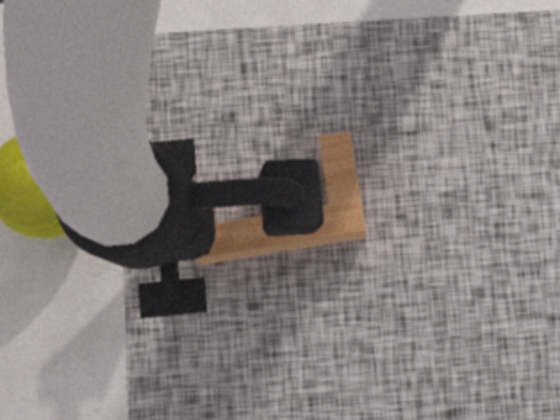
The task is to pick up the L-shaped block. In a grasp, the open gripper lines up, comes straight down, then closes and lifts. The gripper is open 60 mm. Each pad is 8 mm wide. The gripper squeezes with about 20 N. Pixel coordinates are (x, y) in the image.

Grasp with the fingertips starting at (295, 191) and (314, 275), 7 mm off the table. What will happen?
It's held firmly, and lifts cleanly.
